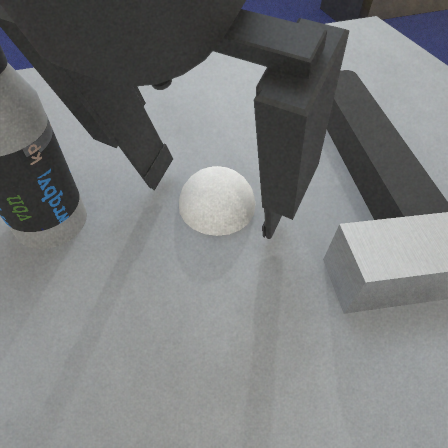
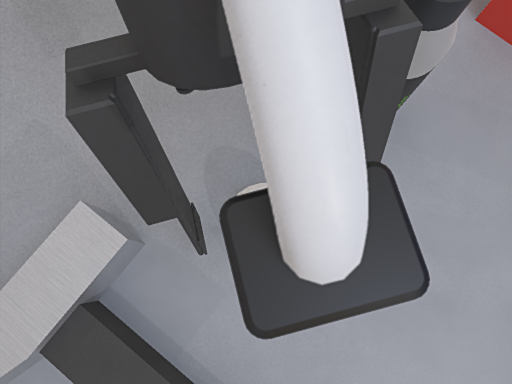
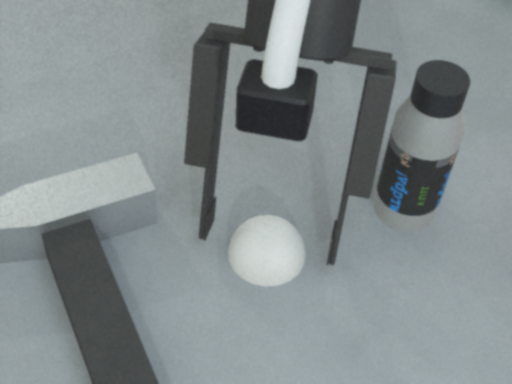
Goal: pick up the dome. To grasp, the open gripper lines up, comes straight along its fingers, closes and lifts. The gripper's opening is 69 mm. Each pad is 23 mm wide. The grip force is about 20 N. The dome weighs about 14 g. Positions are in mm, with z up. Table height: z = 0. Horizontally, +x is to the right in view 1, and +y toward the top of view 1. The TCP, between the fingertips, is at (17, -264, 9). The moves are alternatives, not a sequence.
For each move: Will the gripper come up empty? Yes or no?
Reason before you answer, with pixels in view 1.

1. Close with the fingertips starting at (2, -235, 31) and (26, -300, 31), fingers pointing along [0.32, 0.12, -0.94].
Open fingertips: (190, 131) and (232, 221)
Their height above the table: 31 mm
Way in: clear.
Between the pads: nothing. They close 8 mm short of it.
Answer: Yes

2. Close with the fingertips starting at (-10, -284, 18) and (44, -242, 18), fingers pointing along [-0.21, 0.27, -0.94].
Open fingertips: (161, 212) and (262, 159)
Their height above the table: 18 mm
Way in: clear.
The fingers overlap it by 6 mm from their tips.
They meet a corner or a slope.
That's too steep for friction to hold.
Answer: Yes
